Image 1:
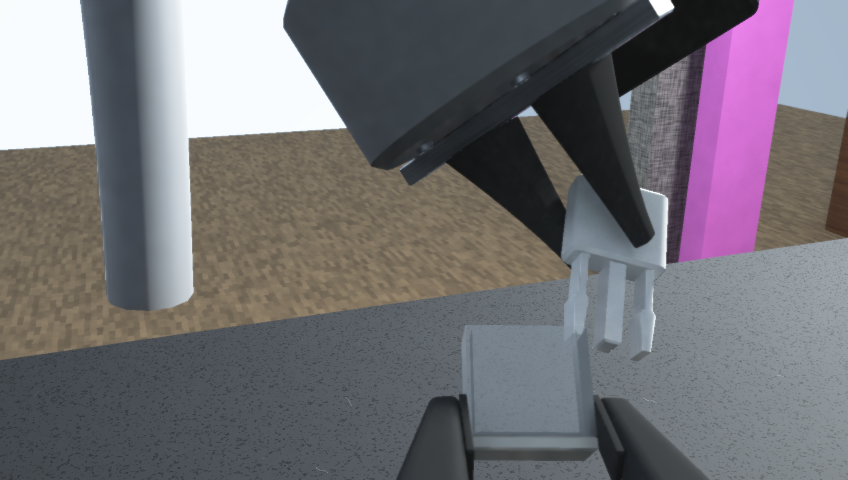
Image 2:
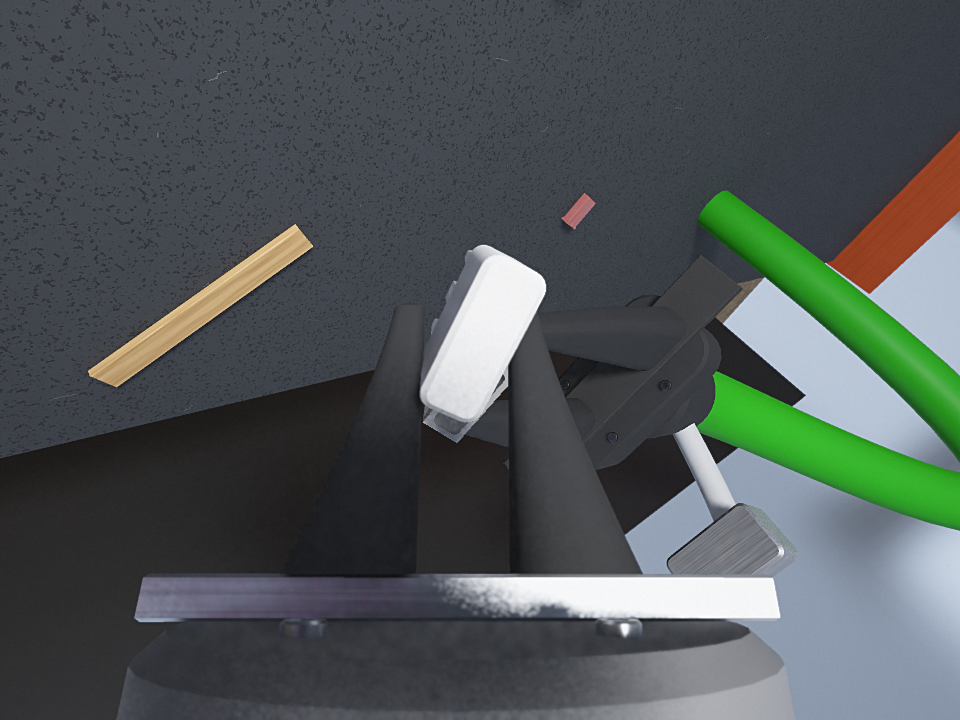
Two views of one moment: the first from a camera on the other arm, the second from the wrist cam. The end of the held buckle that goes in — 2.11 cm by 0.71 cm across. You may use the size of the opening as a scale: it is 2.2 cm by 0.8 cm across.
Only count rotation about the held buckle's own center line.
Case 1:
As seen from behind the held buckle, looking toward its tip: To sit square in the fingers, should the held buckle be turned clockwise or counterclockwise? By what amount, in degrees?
Counterclockwise, 26°
